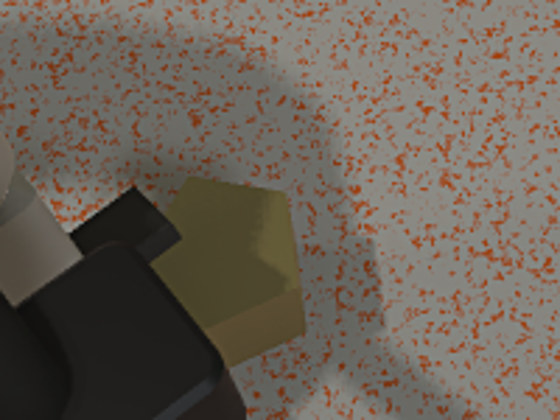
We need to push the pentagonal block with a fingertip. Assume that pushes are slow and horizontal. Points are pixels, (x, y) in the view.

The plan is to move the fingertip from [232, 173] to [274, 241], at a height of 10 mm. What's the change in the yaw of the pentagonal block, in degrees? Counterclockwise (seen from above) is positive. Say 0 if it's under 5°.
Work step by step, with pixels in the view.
In the view, it goes mostly down.
The center of mass is at [230, 273]. Projected to the push's height, it's at [234, 285].
The push's line passes right of the center of mass.
Pushing down, right of the center of mass, turns it clockwise.
Answer: -21
